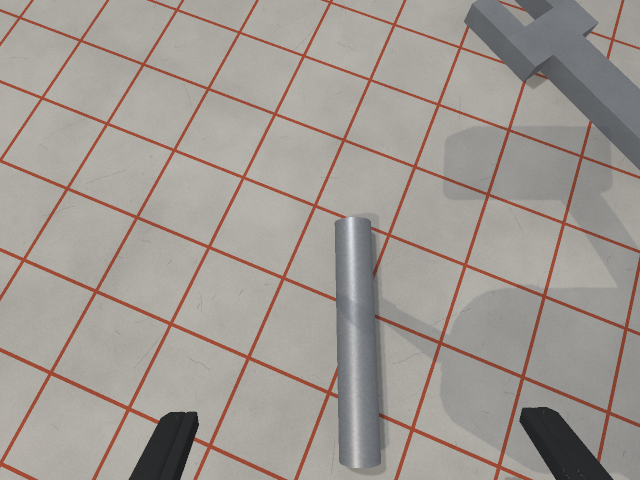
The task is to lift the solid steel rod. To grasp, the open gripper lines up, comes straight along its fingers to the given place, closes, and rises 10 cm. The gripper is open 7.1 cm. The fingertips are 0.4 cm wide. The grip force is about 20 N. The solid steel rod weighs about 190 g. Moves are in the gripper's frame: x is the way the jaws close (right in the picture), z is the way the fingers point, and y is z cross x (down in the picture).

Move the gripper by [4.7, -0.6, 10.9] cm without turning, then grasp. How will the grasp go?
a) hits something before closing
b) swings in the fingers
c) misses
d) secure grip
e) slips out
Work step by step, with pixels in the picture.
Open fingertips: [358, 227] and [506, 227]
Their height above the table: 0.8 cm
Way in: a finger hits the solid steel rod at [355, 239].
Answer: a

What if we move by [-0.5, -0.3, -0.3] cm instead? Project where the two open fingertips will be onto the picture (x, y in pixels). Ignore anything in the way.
[168, 417] and [502, 413]

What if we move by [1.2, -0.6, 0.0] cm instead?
[251, 393] and [579, 389]

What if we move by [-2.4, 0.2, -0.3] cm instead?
[83, 436] and [416, 432]

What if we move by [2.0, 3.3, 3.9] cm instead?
[298, 403] and [503, 401]
